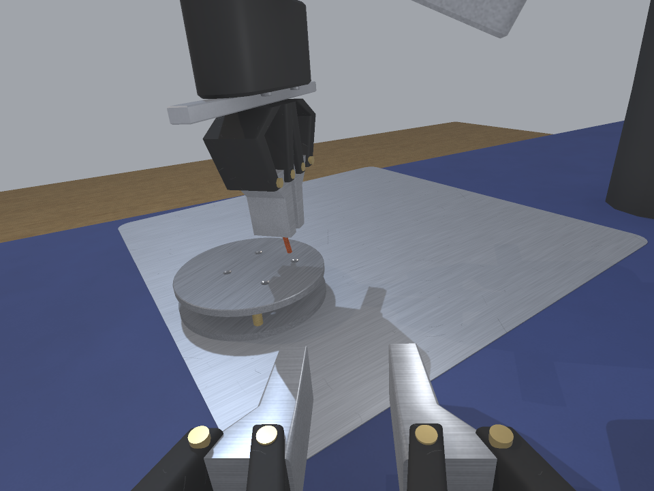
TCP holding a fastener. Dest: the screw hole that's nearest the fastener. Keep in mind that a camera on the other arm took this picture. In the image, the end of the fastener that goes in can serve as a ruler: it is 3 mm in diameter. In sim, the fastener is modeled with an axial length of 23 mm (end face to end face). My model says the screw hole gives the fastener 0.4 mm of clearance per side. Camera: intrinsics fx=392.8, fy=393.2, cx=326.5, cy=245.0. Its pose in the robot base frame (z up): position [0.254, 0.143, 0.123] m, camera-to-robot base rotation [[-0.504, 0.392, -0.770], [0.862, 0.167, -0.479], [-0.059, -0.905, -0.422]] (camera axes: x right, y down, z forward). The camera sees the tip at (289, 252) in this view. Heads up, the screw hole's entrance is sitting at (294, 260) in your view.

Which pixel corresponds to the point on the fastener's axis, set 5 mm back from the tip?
(287, 245)

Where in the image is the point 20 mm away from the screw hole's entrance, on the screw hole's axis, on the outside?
(291, 229)

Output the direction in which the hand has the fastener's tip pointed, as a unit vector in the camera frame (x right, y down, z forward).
[0.19, 0.78, 0.60]

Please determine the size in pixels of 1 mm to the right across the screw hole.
1.7

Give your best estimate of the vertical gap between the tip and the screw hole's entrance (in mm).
5.9 mm

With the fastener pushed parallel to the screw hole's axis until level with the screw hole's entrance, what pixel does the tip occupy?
(290, 261)

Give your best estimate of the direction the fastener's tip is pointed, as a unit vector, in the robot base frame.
[-0.25, 0.01, -0.97]

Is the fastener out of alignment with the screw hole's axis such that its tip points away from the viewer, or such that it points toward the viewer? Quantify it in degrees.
Can't tell exactly from this view: somewhere between 15.0° toward and 17.0° away. I'd look again from closer, or from another side.

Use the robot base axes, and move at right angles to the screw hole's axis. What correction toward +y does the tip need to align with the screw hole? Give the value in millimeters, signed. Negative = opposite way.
+2.0

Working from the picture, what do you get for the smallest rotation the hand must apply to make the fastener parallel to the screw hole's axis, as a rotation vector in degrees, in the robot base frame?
[0, -14, 0]

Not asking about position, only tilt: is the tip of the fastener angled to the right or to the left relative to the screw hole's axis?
Right

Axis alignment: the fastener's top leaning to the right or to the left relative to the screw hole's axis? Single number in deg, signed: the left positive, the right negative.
+9.0

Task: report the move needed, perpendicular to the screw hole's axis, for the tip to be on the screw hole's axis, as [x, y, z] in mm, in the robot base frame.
[-1.2, 2.0, 0.0]
